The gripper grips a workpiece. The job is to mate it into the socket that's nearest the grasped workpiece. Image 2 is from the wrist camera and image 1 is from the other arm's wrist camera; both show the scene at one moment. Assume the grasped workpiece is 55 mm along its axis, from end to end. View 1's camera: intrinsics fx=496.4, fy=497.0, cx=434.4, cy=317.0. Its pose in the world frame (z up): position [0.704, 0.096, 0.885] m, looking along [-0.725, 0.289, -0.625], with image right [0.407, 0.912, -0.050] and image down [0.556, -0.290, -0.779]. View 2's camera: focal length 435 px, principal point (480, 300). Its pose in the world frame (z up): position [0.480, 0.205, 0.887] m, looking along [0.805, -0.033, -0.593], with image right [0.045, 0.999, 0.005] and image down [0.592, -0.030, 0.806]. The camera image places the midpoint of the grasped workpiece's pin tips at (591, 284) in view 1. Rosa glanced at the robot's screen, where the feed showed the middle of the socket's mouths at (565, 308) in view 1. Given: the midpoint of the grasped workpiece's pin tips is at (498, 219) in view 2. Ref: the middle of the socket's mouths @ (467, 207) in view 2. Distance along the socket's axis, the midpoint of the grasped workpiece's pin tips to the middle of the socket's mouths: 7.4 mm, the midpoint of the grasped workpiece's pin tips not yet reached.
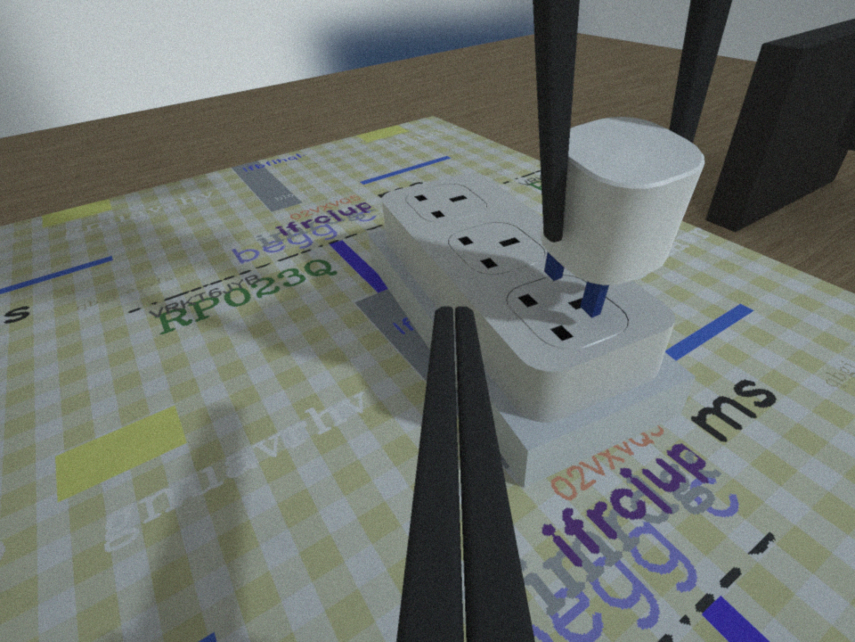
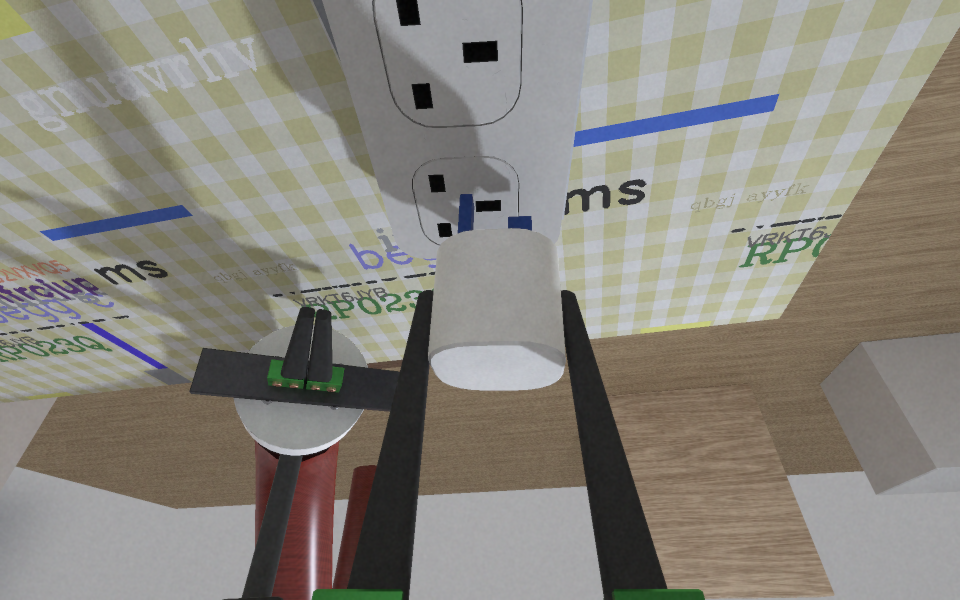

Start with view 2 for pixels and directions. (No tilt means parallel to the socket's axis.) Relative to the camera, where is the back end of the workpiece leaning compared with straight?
Away from the camera

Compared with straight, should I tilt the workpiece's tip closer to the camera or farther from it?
Farther from the camera.

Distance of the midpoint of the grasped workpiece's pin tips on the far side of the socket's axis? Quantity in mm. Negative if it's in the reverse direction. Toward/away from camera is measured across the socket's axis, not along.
-0.5

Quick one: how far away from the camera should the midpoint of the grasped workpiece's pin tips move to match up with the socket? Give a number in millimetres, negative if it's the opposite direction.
0.5

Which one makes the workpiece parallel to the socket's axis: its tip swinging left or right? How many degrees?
left, 2 deg

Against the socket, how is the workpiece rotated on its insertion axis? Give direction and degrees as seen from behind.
Anticlockwise 2°

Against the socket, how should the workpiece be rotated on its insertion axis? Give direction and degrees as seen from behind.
Clockwise 2°
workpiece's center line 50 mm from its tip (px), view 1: (623, 163)
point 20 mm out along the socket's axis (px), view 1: (571, 263)
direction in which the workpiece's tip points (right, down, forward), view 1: [0.03, 0.69, 0.72]
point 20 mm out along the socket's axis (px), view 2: (466, 247)
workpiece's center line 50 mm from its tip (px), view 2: (497, 354)
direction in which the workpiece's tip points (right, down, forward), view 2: [0.02, -0.88, 0.48]
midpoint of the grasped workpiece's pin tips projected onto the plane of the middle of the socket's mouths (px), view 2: (497, 205)
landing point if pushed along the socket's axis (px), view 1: (588, 300)
